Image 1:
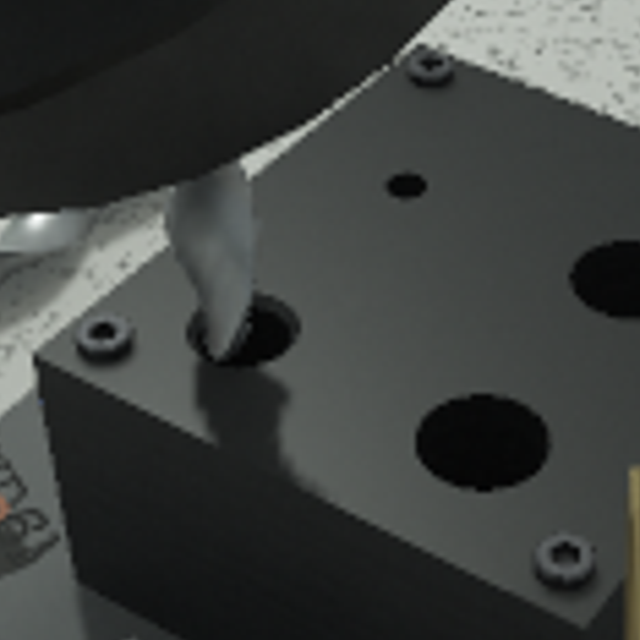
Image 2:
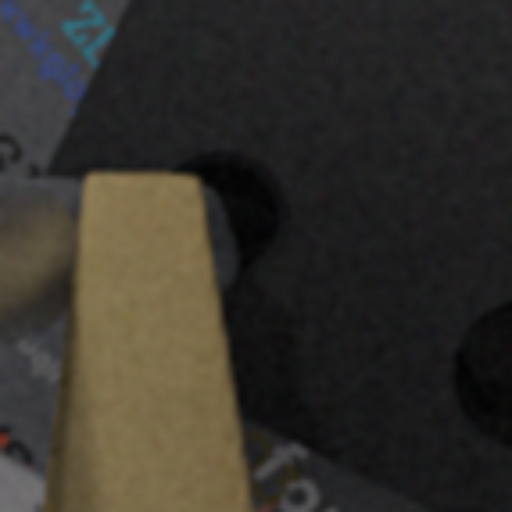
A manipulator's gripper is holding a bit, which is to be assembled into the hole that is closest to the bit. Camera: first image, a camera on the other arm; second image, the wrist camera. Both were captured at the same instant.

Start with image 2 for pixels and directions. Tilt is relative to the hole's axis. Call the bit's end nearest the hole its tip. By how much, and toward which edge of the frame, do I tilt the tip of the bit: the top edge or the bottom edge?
7° toward the top edge
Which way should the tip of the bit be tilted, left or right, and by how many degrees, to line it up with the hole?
Left, 4 degrees
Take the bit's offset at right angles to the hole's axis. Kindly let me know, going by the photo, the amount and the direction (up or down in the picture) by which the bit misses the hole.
Down, 1.9 mm
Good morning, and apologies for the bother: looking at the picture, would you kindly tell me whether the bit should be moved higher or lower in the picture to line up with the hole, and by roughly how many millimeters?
Higher, by 1.9 mm
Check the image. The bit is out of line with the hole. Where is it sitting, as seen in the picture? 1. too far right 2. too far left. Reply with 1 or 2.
2
